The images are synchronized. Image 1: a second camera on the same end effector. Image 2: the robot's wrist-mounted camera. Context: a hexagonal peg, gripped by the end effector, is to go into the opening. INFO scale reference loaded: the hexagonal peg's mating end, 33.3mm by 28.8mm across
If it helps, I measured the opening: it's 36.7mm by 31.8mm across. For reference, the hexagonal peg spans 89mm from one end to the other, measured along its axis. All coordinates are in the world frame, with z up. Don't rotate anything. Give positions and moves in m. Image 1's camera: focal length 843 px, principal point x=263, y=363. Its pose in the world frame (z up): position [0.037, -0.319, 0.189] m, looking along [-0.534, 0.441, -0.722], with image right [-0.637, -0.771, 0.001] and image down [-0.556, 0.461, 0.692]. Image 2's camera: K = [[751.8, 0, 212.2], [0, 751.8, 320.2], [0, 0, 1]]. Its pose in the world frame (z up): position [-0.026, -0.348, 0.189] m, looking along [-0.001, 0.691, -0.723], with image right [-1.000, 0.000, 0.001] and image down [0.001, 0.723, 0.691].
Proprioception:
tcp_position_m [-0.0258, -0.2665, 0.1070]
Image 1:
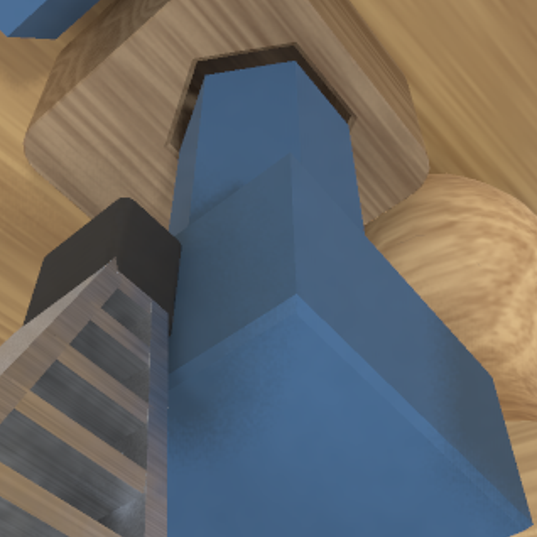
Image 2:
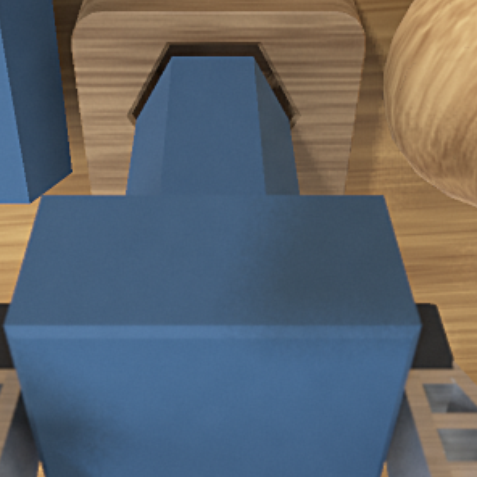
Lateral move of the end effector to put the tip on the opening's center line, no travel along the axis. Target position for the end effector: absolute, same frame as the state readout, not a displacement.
[-0.0261, -0.2654, 0.1070]
